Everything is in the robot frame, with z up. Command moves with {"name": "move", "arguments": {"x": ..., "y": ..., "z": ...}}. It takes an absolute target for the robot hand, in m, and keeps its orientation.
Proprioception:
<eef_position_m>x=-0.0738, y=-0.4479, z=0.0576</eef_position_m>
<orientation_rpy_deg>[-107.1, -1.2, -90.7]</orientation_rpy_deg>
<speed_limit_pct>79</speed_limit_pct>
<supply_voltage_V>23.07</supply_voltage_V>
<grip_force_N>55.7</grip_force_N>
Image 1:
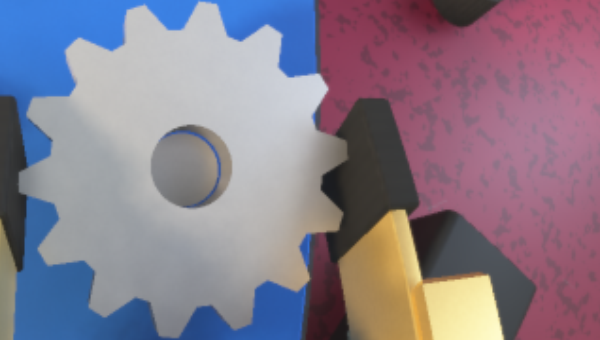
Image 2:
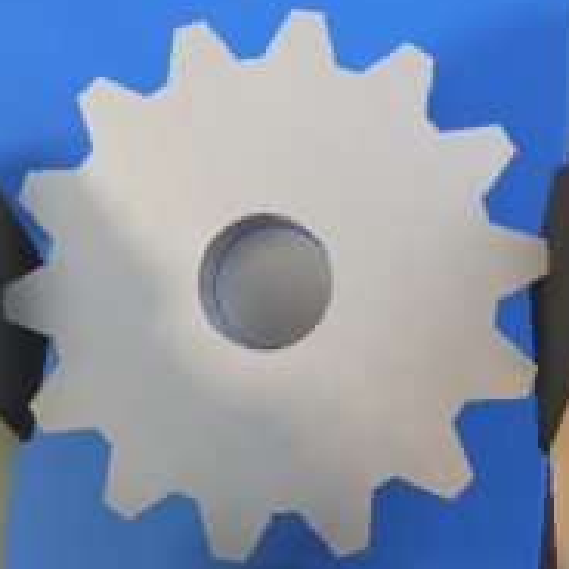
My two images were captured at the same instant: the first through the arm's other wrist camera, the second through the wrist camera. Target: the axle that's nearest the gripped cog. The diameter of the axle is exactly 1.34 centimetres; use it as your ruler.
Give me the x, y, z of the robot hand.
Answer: x=-0.0738, y=-0.4479, z=0.0576
